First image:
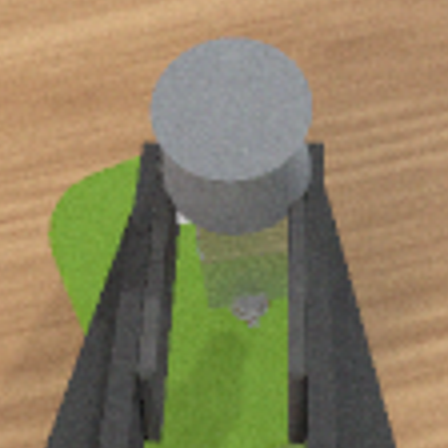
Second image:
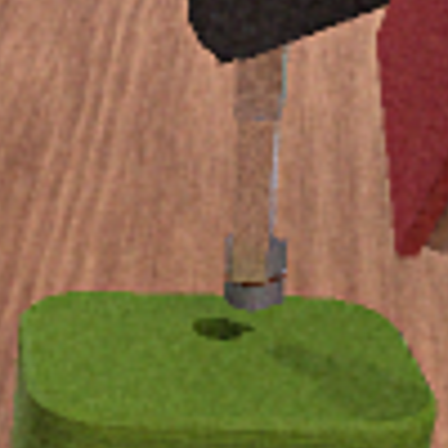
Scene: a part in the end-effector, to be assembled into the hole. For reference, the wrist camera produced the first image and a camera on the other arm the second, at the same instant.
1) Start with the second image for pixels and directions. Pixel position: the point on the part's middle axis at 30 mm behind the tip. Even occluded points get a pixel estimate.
[262, 73]

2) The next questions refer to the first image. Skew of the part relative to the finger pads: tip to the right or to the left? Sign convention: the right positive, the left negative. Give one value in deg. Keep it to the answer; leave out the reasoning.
0.0

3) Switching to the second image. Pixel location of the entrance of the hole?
[218, 328]

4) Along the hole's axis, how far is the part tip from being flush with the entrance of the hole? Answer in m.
0.0048 m

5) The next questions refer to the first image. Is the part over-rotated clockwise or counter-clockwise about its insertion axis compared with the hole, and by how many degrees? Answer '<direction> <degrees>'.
clockwise 14.1

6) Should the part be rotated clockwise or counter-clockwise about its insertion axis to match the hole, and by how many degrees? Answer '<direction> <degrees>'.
counter-clockwise 14.1

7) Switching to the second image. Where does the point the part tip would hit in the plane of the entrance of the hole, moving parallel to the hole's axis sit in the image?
[245, 333]

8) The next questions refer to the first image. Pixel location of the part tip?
[248, 299]

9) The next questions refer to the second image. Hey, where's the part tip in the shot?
[249, 299]

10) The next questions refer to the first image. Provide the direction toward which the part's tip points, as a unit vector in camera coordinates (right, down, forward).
[0.00, 0.39, 0.92]

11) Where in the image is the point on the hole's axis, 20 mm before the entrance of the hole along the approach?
[250, 245]

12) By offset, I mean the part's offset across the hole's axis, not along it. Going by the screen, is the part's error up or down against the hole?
The error is down on the screen.

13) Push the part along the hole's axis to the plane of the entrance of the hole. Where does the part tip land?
[248, 308]

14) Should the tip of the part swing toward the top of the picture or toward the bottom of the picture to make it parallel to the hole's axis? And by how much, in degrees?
up, 3.1°

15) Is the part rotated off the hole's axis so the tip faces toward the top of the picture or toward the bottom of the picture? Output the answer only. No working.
down

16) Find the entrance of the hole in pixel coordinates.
[248, 284]
